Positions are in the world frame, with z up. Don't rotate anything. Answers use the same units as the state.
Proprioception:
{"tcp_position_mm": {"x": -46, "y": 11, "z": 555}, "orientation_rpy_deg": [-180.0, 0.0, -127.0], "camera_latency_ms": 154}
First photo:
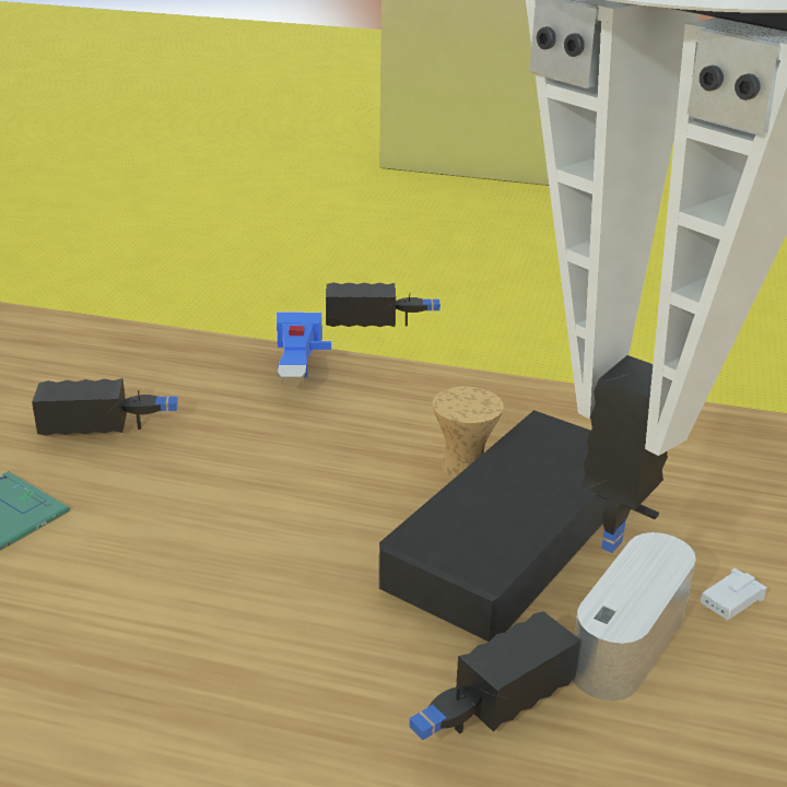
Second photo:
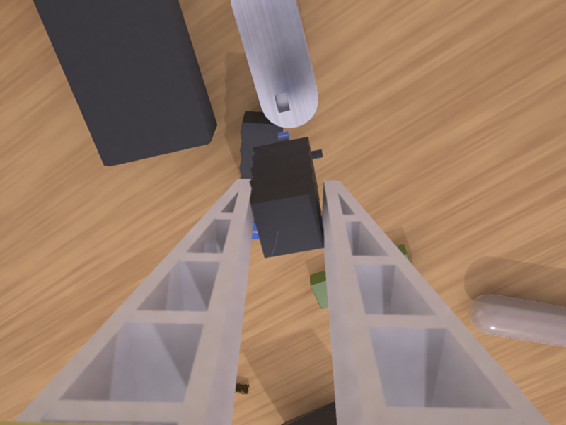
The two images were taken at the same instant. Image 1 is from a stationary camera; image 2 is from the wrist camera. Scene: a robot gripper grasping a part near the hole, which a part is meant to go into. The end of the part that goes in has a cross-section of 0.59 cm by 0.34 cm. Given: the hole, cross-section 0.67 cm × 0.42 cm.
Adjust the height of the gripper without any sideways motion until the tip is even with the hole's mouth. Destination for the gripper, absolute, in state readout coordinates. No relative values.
{"x": -46, "y": 11, "z": 527}

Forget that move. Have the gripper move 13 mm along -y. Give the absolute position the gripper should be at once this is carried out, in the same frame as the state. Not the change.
{"x": -46, "y": -2, "z": 555}

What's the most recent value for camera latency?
154 ms
